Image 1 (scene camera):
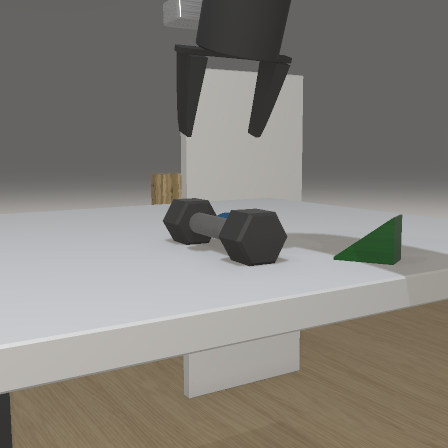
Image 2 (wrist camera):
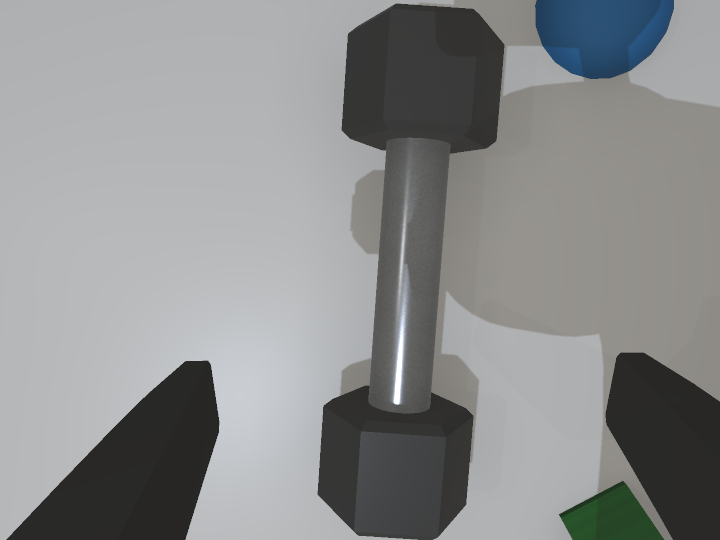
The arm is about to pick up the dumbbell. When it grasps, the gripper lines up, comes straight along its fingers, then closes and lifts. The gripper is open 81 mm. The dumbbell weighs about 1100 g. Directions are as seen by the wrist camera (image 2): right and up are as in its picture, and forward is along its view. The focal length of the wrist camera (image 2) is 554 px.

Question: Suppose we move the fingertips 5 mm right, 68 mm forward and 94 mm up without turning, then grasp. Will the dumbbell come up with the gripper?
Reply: No

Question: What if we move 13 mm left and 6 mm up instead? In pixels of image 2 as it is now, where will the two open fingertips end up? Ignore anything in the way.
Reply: [150, 364] and [545, 357]
